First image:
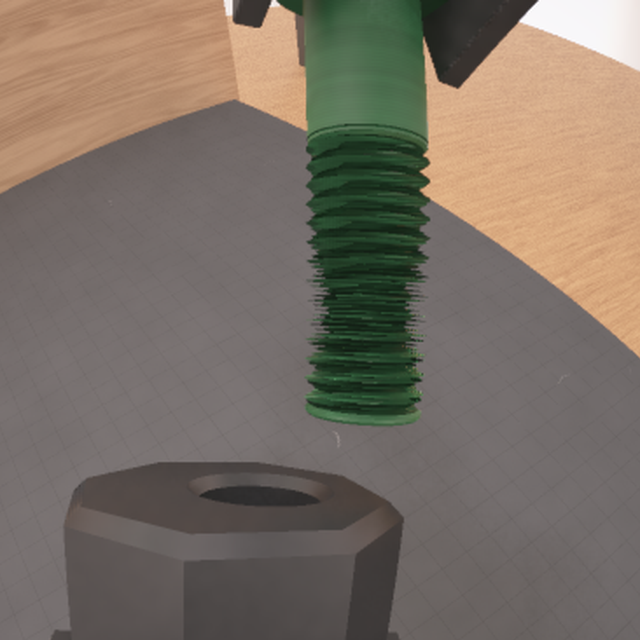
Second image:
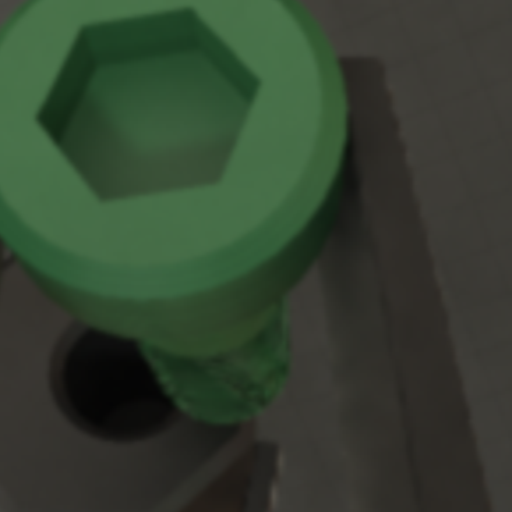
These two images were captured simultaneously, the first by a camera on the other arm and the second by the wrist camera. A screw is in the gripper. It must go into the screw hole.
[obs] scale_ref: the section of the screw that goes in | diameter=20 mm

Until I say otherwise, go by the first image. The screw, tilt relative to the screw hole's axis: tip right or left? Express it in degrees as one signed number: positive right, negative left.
1
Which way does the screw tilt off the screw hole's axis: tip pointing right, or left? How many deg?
1 degree right
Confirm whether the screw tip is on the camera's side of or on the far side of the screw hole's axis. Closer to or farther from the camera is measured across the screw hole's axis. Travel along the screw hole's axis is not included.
Far side
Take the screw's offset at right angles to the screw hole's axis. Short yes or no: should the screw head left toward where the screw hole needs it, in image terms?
Yes
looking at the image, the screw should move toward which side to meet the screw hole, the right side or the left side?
the left side
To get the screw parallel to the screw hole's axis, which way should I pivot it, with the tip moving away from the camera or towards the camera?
Towards
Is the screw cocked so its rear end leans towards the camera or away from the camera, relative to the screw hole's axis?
Towards
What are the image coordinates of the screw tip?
(362, 414)
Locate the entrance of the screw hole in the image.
(260, 487)
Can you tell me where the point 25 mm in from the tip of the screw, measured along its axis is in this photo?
(368, 263)
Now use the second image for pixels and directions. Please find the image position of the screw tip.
(224, 362)
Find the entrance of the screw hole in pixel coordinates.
(123, 370)
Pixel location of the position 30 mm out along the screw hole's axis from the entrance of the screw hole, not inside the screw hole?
(106, 306)
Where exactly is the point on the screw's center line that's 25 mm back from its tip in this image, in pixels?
(212, 320)
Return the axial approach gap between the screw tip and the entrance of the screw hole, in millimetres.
13.0
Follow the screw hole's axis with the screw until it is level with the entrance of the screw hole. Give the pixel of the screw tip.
(225, 386)
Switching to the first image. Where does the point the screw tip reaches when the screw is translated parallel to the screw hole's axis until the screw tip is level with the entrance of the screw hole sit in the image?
(356, 490)
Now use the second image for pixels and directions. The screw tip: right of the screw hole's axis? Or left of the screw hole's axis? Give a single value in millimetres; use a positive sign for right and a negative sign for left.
15.5
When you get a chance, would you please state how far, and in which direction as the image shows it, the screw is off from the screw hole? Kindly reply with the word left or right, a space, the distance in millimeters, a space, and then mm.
right 15.5 mm
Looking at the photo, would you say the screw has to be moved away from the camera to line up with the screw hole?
Yes
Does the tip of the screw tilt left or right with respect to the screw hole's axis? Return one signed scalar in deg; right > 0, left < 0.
4
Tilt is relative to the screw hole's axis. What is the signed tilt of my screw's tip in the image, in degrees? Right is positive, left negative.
4°
